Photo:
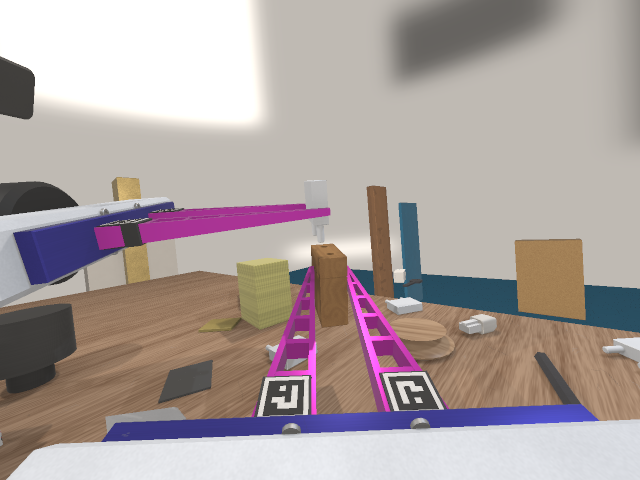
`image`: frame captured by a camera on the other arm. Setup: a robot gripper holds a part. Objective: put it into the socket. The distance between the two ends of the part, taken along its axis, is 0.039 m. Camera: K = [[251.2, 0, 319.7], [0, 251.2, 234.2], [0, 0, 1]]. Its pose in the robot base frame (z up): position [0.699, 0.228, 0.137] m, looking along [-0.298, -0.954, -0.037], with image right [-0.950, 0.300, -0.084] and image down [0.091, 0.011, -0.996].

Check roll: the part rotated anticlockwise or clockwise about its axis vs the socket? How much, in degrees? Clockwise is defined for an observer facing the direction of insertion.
anticlockwise, 1°
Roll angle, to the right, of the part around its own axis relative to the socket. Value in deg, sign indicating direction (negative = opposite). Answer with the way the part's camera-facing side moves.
1
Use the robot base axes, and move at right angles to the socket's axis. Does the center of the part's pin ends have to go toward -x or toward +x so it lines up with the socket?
-x
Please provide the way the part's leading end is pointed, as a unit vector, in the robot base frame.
[-0.04, -0.18, -0.98]
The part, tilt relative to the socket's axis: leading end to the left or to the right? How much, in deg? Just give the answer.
right, 2°
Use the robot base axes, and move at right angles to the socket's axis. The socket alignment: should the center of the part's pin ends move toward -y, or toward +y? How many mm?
+y, 1.2 mm
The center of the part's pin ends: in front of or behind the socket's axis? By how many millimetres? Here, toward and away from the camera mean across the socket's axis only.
Hard to tell from this view: somewhere between 11.0 mm in front and 2.0 mm behind. A closer look or another angle would help.
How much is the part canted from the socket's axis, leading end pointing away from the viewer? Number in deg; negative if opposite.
2
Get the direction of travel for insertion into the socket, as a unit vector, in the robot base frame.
[0.00, -0.15, -0.99]
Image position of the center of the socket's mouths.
(327,250)
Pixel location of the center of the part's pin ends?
(318,238)
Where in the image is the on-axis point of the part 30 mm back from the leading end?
(315,194)
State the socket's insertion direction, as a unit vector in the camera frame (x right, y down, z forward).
[0.04, 0.98, 0.18]
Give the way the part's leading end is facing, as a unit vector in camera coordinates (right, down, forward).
[0.07, 0.97, 0.22]
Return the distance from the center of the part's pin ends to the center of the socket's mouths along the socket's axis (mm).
8.7 mm
